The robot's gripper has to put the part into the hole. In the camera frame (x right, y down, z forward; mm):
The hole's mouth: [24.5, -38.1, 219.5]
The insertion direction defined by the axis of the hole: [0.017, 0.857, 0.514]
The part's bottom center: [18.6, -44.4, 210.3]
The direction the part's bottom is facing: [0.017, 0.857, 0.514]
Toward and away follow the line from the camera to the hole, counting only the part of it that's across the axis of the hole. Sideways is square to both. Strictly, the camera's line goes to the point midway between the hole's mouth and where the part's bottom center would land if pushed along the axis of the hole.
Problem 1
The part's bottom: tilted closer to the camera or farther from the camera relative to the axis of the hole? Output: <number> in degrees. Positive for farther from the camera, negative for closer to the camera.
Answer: 0.0

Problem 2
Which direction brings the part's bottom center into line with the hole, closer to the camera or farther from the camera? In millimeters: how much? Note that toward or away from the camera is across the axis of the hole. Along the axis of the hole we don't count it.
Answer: 5 mm farther

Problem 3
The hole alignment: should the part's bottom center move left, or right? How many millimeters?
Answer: 5 mm right
